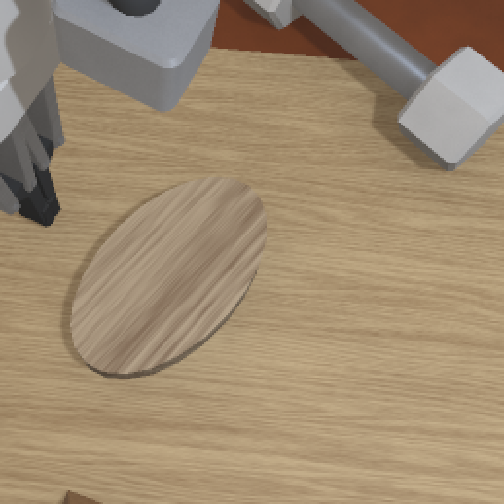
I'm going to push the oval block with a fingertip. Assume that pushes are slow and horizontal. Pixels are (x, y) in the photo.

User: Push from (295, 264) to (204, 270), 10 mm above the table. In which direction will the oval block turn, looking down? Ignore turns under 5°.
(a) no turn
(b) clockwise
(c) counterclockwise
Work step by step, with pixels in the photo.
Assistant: In the photo, it goes mostly left.
The center of mass is at (171, 274).
The push's line passes through the center of mass.
Pushing left, through the center of mass, slides it with almost no turn.
Answer: a
